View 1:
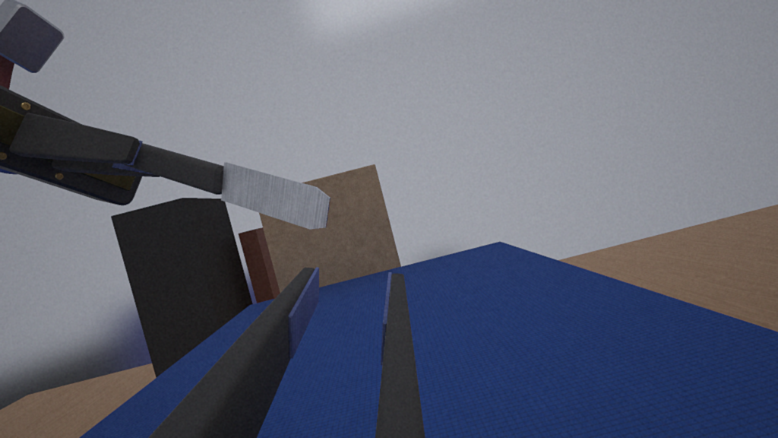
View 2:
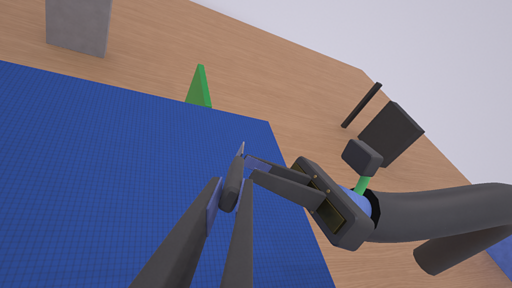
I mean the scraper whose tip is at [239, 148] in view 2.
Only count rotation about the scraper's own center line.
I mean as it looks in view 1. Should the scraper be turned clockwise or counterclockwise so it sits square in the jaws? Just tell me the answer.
Clockwise

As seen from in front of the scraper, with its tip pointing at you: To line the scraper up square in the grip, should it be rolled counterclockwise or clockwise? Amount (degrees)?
Clockwise, 25.0°

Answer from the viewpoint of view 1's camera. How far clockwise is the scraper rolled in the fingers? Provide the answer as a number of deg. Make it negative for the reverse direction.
-25.0

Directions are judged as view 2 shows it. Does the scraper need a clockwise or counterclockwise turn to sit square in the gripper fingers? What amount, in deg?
Counterclockwise, 25.0°
